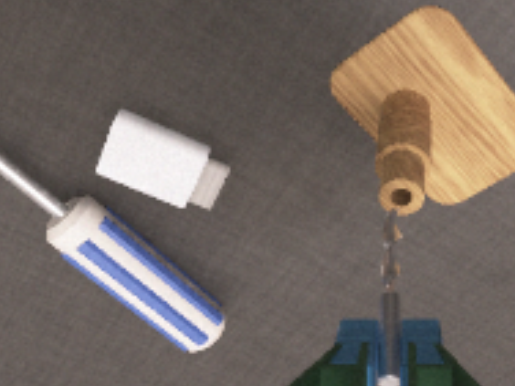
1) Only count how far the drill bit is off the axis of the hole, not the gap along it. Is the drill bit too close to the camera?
Yes.
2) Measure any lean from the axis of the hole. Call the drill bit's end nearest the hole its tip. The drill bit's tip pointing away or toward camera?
toward
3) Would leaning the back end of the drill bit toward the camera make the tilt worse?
No
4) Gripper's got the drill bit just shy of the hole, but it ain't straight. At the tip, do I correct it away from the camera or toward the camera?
Away
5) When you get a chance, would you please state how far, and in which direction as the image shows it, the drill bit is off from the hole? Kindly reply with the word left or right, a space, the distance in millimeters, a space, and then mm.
left 2 mm
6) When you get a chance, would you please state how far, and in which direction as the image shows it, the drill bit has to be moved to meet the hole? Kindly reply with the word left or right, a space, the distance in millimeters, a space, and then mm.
right 2 mm
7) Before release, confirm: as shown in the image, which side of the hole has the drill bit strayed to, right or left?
Left
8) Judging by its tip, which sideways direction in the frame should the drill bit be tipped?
Right
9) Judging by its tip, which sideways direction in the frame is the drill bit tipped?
Left
